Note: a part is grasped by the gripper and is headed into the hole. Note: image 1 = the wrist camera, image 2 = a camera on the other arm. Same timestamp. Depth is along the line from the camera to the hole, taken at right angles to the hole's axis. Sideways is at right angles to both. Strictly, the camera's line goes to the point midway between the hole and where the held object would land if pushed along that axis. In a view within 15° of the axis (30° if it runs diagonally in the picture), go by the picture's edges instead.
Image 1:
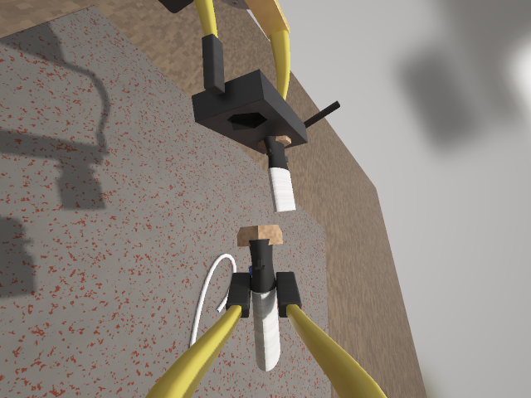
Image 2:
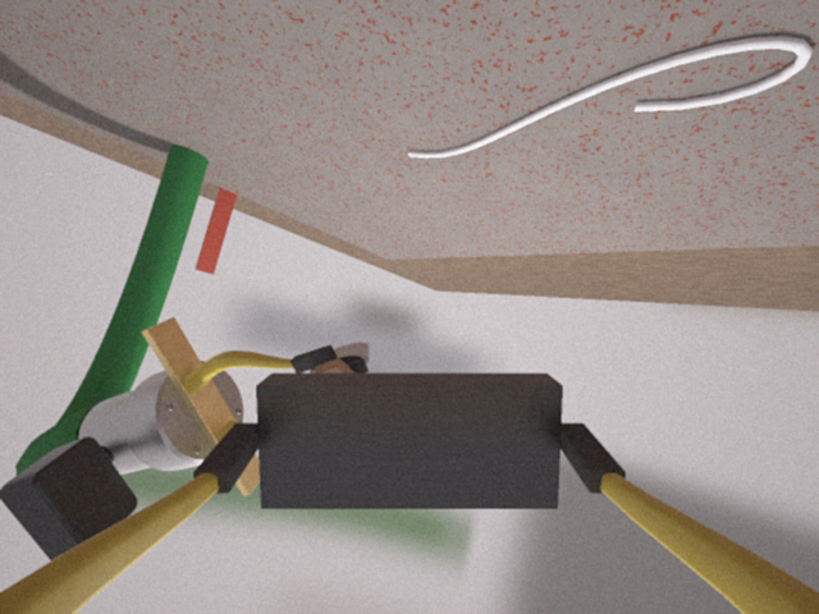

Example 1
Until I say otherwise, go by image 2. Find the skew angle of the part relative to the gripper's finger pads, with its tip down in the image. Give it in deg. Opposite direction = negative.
-3
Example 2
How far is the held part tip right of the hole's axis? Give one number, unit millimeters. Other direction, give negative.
-7.2
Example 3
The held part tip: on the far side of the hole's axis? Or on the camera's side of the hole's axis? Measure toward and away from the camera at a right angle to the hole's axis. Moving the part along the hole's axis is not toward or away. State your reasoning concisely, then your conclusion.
Image 2: tip at (332, 387), hole at (328, 429)
Image 1: tip at (259, 226), hole at (244, 122)
Let g be the gap along the axis, d the offset away from image 2's camera, and s the offset to the right in image 2
s ≈ -7.2 mm
In image 2 it looks 20.2 mm out along the axis: 0.43 g - 0.9 d - 0.05 s = 20.2
In image 1 it looks 55.6 mm out along the axis: 0.93 g - 0.3 d + 0.22 s = 55.6
Solving: g = 64.3 mm, d = 8.7 mm
Answer: Far side
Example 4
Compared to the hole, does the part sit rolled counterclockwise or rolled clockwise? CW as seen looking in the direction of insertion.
Clockwise
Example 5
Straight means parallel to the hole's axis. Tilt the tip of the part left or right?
Left
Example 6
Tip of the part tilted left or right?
Right
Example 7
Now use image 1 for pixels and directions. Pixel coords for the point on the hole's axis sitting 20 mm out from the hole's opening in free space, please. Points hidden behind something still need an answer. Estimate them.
(249, 153)
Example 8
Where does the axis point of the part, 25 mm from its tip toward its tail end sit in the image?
(263, 272)
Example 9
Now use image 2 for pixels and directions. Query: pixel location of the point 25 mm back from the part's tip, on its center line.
(337, 372)
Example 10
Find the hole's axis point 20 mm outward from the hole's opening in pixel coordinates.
(337, 410)
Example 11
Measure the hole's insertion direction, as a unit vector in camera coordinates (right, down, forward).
[0.00, 0.11, -0.99]
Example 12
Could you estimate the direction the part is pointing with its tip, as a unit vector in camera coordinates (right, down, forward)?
[0.09, 0.16, -0.98]
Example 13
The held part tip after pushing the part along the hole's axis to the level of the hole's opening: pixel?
(300, 439)
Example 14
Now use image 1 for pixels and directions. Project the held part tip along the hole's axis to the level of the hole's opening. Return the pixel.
(242, 114)
